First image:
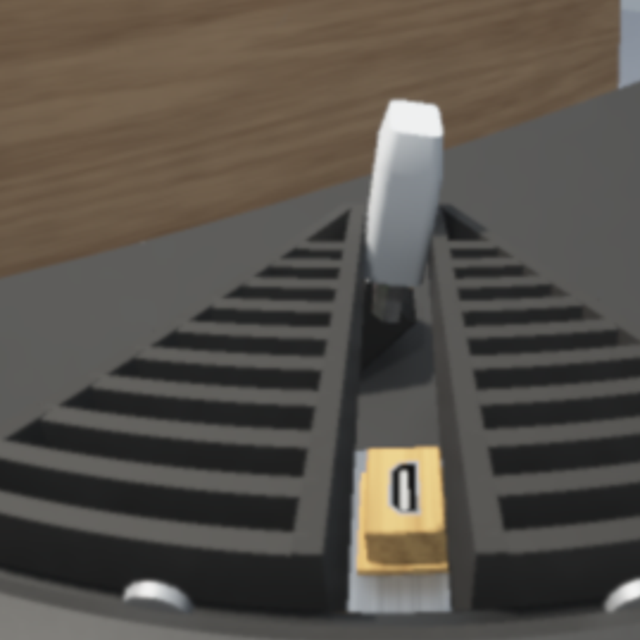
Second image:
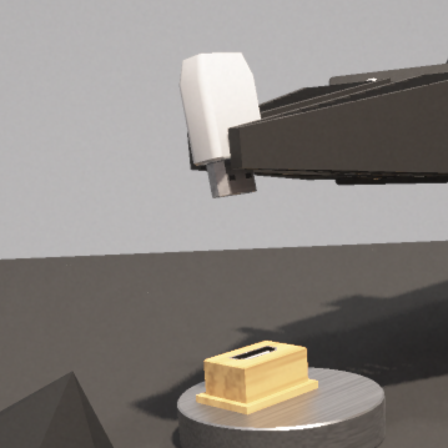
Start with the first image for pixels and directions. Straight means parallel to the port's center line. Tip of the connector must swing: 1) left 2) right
2
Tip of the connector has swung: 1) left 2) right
1
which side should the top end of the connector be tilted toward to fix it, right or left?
left
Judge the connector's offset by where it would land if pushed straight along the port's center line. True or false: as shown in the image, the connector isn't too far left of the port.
False
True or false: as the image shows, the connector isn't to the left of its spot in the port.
False
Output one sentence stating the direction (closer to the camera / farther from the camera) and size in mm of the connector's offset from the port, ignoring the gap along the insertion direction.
The connector is 5.1 mm farther from the camera.
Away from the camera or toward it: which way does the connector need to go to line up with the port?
toward
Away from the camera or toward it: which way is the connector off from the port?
away
